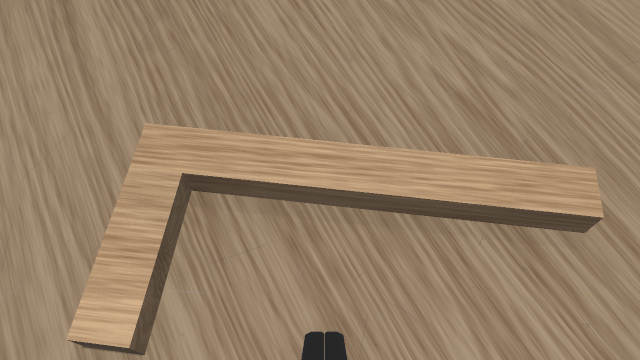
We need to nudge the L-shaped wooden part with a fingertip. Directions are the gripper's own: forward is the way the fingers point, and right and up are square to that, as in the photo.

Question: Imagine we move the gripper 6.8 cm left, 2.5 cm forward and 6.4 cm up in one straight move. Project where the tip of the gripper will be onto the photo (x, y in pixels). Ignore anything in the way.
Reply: [101, 116]

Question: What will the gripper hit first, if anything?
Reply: Nothing

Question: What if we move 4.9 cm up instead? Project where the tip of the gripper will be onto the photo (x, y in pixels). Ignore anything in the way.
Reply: [324, 198]

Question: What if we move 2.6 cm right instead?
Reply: [409, 337]

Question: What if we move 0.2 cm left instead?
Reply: [319, 339]

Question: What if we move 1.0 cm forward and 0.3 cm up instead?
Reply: [324, 309]
